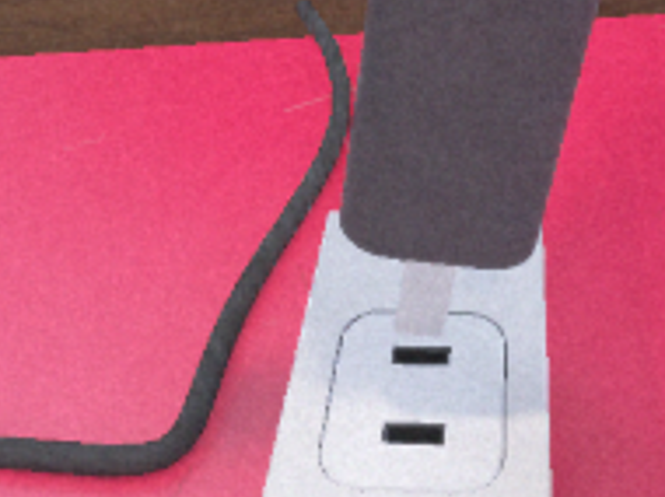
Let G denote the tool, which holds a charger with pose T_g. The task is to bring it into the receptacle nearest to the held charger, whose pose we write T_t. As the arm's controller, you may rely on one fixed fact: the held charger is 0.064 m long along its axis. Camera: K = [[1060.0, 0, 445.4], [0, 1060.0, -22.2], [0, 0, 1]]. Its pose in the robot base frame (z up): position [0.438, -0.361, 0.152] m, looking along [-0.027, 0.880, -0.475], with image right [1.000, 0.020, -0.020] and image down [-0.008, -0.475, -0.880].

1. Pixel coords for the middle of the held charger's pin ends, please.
[419, 296]
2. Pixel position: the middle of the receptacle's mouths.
[417, 393]
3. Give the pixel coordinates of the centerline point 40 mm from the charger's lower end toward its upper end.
[466, 50]
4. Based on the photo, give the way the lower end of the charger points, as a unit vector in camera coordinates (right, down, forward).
[-0.15, 0.86, 0.49]
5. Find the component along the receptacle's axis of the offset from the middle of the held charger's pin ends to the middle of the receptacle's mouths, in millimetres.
11 mm
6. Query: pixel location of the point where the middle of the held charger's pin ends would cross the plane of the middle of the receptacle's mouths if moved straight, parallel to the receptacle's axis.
[421, 355]
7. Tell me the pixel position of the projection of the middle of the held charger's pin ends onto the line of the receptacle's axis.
[414, 333]
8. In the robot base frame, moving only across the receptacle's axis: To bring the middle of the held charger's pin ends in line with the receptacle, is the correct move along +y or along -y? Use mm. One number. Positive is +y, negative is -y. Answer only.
-6
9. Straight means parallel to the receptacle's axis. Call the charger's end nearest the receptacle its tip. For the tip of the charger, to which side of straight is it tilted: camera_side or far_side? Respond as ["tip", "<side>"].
["tip", "far_side"]
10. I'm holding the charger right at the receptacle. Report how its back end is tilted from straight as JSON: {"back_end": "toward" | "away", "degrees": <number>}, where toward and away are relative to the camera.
{"back_end": "toward", "degrees": 1.6}
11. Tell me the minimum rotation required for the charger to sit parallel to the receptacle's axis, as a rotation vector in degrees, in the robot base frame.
[-1, -10, 0]
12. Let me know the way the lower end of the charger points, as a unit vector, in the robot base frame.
[-0.17, 0.01, -0.99]
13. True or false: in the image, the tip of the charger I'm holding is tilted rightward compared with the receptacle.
False
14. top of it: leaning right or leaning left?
right
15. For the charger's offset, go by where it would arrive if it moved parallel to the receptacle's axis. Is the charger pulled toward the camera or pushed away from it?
pushed
